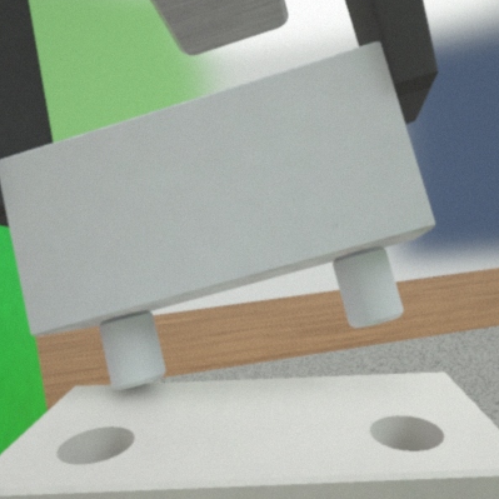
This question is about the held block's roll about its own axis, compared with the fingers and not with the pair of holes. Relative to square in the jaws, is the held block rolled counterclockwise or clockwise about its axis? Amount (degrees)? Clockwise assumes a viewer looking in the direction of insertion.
0°
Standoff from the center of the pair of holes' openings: 5.3 mm
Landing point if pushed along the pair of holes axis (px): x=257, y=389
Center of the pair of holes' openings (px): x=252, y=438
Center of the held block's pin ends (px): x=255, y=353

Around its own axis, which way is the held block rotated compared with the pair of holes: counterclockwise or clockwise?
Clockwise
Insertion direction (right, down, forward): [0.03, 0.99, 0.10]

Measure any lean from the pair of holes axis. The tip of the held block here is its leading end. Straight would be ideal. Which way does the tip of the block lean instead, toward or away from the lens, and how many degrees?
Toward the lens, 13°

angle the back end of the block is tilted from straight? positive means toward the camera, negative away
-13°

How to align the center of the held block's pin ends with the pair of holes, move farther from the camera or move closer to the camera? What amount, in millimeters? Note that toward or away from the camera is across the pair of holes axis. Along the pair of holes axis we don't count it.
Closer, 13.6 mm

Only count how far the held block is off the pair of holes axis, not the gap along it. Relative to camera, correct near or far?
Near
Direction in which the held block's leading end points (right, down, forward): [0.26, 0.96, -0.11]

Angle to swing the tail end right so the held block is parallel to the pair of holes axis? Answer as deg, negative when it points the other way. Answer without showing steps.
12

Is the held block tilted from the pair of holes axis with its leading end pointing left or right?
Right
